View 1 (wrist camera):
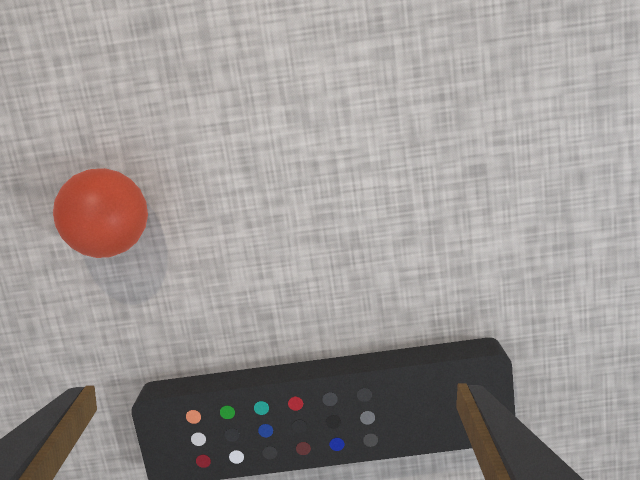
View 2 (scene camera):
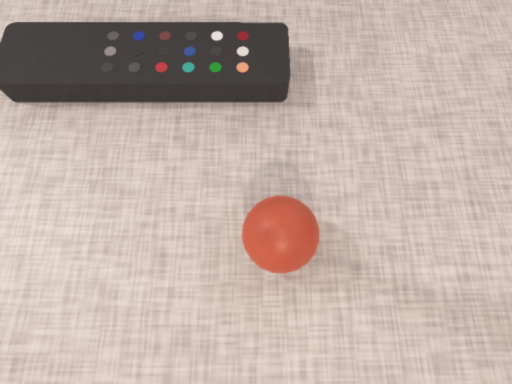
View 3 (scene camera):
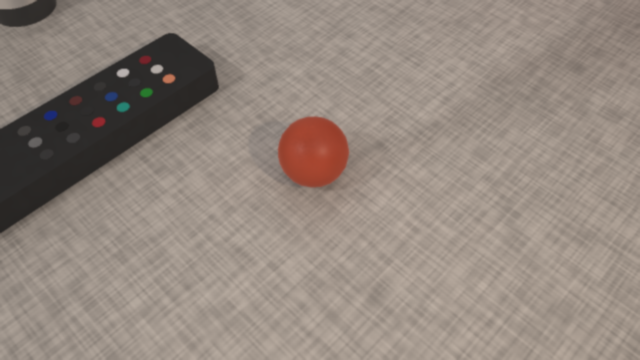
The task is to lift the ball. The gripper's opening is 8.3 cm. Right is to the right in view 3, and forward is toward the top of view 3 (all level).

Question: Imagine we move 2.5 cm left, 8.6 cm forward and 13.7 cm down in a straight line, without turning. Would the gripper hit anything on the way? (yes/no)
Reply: yes
